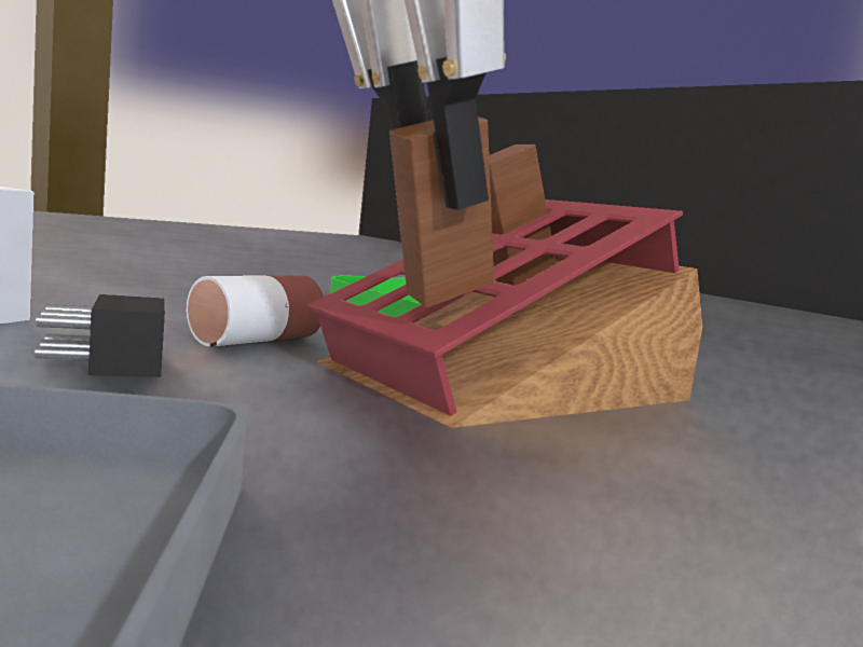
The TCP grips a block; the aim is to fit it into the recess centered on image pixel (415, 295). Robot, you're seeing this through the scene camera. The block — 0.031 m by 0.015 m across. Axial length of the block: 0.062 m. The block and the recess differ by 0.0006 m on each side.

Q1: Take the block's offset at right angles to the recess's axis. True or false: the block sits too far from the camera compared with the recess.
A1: False
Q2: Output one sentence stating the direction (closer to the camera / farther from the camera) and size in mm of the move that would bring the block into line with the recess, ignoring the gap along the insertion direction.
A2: Move it 24.9 mm farther from the camera.
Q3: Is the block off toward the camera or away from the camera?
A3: toward the camera
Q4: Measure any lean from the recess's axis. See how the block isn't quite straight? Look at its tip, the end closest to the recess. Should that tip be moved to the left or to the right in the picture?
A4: Right
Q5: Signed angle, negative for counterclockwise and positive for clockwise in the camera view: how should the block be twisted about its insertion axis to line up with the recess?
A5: -7°
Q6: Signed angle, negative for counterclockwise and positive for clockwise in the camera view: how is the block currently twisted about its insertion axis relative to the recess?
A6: 7°
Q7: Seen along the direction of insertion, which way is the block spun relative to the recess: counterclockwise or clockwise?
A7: It's spun clockwise.
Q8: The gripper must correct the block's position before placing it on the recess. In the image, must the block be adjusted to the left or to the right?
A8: To the left
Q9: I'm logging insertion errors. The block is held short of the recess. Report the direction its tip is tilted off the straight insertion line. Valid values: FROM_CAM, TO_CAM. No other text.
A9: FROM_CAM
